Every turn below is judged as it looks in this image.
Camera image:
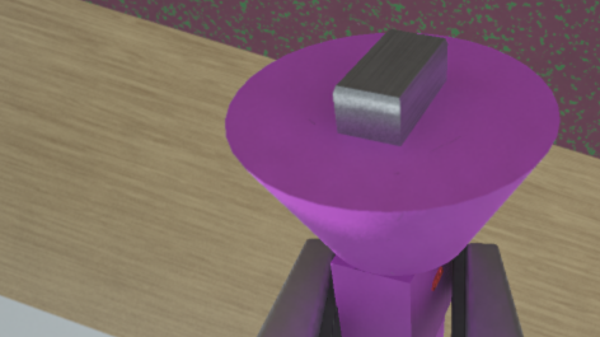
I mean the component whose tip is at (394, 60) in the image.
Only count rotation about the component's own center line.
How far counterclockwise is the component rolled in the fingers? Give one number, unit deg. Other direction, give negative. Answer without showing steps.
-17

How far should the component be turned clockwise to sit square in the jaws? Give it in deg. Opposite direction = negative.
-17
